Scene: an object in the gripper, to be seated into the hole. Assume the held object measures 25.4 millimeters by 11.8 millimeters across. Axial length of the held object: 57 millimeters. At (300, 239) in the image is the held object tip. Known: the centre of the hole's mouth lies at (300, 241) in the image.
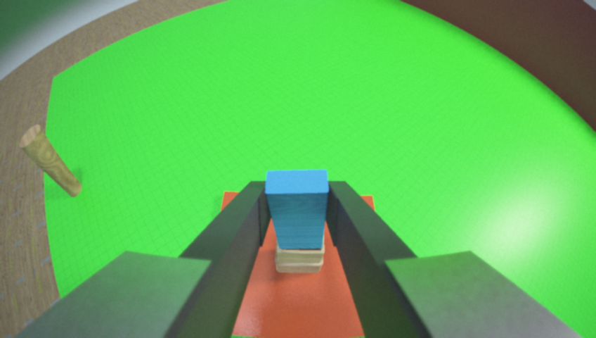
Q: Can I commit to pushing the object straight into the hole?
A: Not yet. Swing the object's back end 4 degrees right and 2 degrees toward the camera, pivoting on its lower end. Shift the object 4.2 mm away from the camera. Then guide it straight in.
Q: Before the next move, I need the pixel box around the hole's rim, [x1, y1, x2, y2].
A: [280, 231, 320, 250]
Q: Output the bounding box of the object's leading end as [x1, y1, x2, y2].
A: [278, 230, 322, 248]
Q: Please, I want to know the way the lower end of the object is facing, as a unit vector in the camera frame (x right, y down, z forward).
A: [0.04, 0.64, 0.77]
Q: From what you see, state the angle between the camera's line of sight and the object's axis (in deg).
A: 24 degrees
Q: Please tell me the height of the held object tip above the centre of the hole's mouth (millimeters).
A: 12.8 mm
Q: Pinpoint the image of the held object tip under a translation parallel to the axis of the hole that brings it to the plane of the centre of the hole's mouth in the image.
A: (299, 246)
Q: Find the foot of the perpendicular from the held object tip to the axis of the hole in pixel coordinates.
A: (301, 233)
